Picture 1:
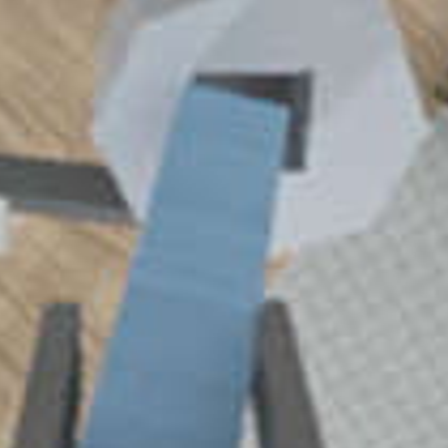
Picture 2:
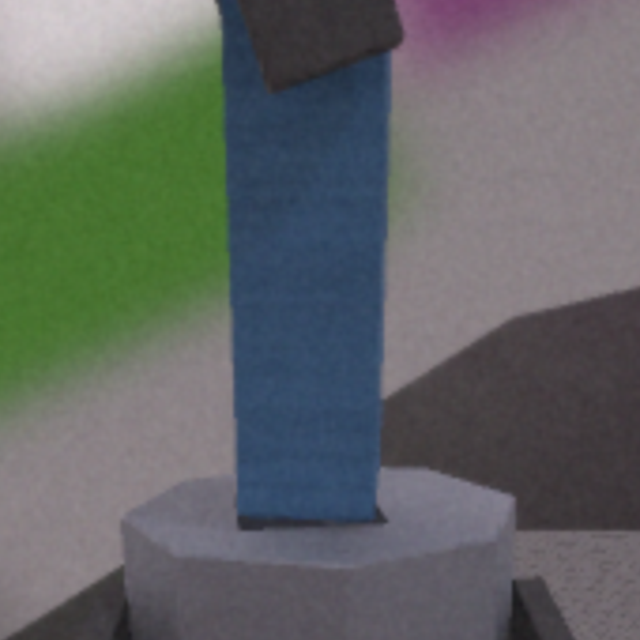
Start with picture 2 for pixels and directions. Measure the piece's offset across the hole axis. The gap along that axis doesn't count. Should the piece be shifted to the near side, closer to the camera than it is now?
No

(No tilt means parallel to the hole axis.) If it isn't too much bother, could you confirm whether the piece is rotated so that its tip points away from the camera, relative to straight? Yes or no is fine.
Yes

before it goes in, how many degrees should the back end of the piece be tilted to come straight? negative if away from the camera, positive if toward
-9°

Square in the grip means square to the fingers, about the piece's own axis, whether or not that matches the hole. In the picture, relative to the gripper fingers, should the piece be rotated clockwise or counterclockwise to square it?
It should be rotated counterclockwise.

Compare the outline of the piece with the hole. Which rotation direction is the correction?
Counterclockwise
